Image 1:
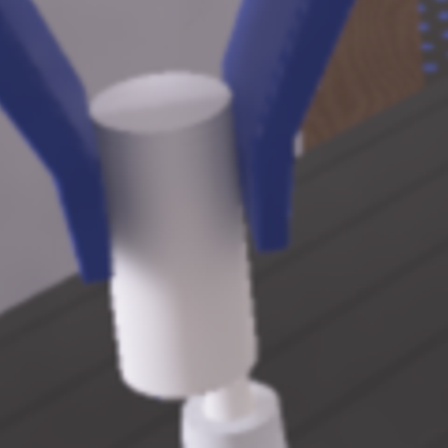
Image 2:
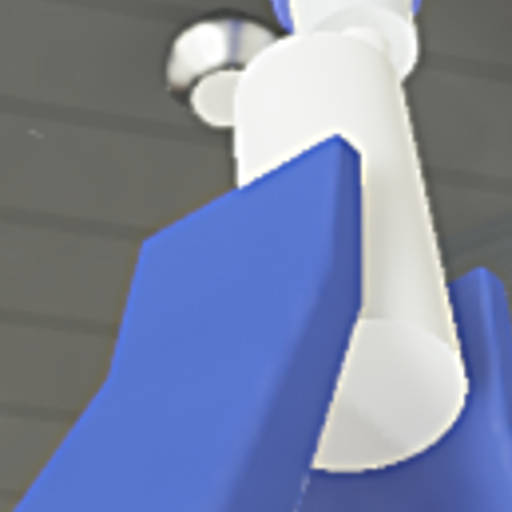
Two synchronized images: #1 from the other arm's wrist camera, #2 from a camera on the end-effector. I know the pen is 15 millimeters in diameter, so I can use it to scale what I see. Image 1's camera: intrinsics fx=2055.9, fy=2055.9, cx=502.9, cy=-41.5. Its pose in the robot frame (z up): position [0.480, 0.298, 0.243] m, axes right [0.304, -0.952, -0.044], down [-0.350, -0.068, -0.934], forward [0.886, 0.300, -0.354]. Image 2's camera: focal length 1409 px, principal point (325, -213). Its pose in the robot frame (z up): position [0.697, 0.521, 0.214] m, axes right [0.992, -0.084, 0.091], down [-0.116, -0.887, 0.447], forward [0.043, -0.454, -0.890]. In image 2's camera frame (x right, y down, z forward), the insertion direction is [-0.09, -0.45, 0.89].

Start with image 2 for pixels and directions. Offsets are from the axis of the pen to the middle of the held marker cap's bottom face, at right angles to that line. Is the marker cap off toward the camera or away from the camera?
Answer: toward the camera

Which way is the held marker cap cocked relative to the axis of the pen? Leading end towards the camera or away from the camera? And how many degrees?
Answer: 0°
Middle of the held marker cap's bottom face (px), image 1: (190, 362)
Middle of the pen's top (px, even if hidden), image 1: (225, 357)
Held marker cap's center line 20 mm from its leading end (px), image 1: (175, 234)
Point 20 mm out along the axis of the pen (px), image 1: (211, 231)
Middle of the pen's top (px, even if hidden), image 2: (367, 96)
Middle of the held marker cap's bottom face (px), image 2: (318, 98)
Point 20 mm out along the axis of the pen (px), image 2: (391, 225)
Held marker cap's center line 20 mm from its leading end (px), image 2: (336, 229)
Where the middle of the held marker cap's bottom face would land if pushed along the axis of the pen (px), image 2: (316, 85)
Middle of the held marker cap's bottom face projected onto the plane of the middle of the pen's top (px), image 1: (191, 376)

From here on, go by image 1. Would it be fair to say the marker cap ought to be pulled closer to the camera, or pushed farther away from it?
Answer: pushed

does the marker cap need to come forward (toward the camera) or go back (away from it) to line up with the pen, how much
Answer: back, 4 mm
